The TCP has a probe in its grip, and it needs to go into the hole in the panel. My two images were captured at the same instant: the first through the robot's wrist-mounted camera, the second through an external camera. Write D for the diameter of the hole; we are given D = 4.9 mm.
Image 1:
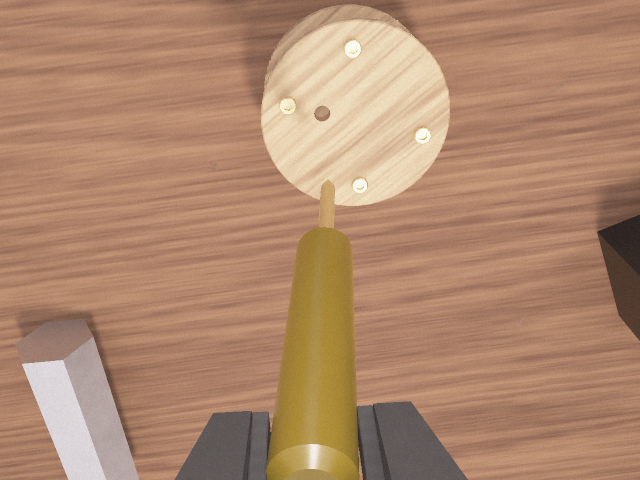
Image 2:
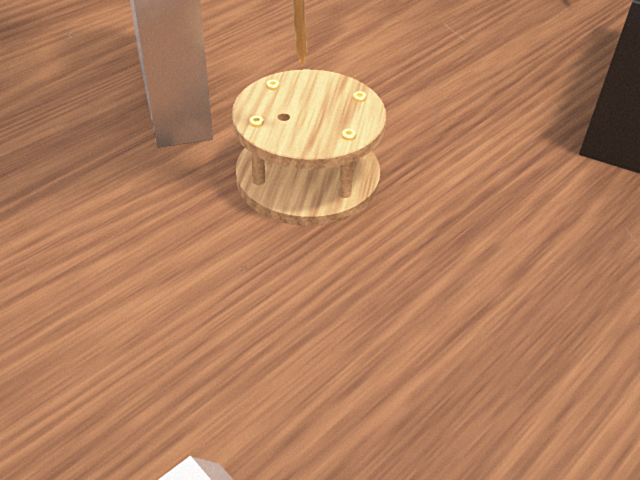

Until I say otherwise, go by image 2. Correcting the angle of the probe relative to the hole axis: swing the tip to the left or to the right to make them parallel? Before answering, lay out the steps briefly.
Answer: Tip at x=302, y=65
20 mm back along its center line: x=299, y=11
If it were straight, that would be at x=303, y=10
The difference has a component of 4.5 px to the left
At about 3.16 px/mm, that's 4.5 / 3.16 = 1.4 mm
Its tail end leans asin(1.4 / 20) = 4° that way, so its tip points to the right
Answer: left
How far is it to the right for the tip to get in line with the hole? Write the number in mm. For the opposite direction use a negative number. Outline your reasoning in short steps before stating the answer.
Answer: Tip at x=302, y=65, hole at x=283, y=117
Gap along the axis ≈ 26.7 mm
Pushed straight in, it lands at x=301, y=130
Its miss has a component of 18.1 px to the right
Scale that way ≈ 2.74 px/mm
Offset = 18.1 / 2.74 = 6.6 mm
Answer: -6.6
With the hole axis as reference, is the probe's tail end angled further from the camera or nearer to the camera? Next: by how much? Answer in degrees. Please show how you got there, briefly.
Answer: If it were straight, the probe would be seen about 59° from end-on
It's seen about 57° from end-on
Its tail end leans 59 - 57 = 2° nearer to the camera, so its tip points further from the camera
Answer: 2° nearer
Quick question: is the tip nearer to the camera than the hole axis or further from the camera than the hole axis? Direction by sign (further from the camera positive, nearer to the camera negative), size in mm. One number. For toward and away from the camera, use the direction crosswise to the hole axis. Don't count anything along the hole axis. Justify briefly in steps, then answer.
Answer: Image 2: tip at x=302, y=65, hole at x=283, y=117
Image 1: tip at x=328, y=180, hole at x=322, y=113
Let g be the gap along the axis, d the offset away from image 2's camera, and s the offset to the right in image 2
s ≈ 6.6 mm
In image 2 it looks 17.0 mm out along the axis: 0.82 g + 0.58 d - 0.01 s = 17.0
In image 1 it looks 17.7 mm out along the axis: 0.29 g - 0.66 d + 0.69 s = 17.7
Solving: g = 26.6 mm, d = -8.2 mm
Answer: -8.2
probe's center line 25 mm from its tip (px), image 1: x=326, y=219
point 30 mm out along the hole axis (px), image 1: x=328, y=147
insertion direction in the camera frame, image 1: [-0.05, -0.48, 0.87]
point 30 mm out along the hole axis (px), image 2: x=283, y=44
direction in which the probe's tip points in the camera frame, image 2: [0.04, 0.68, 0.73]
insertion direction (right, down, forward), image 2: [-0.03, 0.71, 0.70]
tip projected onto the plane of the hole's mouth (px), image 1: x=323, y=147
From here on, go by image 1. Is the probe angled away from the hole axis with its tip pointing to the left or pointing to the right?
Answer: right
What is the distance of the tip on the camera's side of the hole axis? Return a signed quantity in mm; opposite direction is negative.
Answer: -10.5
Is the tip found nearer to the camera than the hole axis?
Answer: no
